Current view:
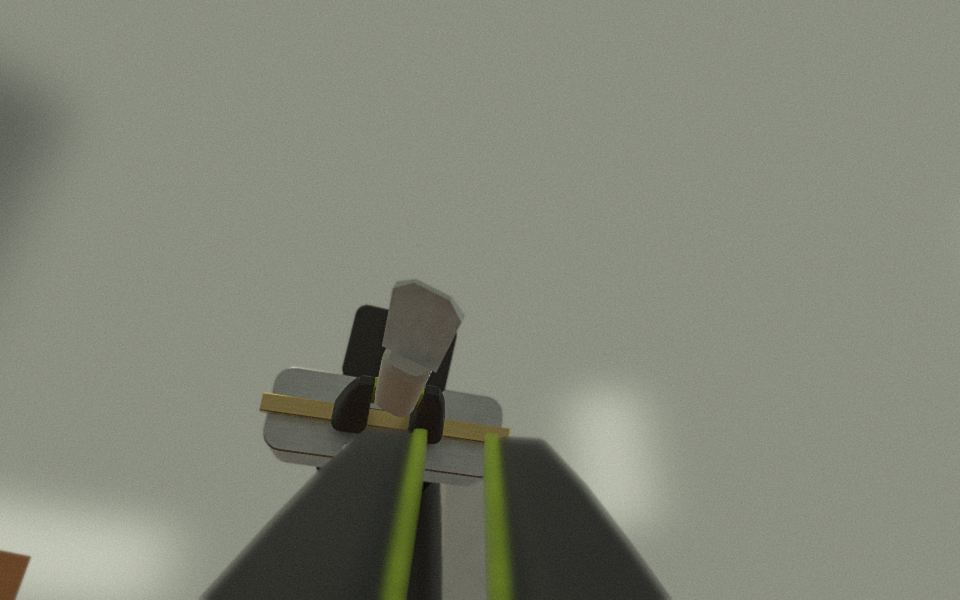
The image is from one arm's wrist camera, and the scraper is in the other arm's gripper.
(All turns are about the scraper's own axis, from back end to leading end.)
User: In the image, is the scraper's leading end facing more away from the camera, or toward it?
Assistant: Toward
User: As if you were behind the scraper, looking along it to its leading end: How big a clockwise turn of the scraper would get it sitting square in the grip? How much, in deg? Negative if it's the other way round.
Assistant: 18.1
